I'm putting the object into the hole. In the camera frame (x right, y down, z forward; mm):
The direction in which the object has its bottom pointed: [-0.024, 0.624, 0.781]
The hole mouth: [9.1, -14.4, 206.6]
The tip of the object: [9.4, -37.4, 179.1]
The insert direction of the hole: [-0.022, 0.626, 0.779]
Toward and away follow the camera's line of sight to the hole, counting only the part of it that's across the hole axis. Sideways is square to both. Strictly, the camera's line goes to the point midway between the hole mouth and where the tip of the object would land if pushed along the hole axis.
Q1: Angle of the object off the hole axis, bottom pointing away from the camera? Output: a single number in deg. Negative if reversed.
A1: 0

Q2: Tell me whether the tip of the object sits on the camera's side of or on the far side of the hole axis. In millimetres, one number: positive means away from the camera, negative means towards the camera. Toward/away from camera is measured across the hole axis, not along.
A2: 0.7

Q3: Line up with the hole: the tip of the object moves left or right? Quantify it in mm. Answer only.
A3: right, 0.5 mm

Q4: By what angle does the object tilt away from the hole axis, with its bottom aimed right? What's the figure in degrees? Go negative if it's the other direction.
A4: 0
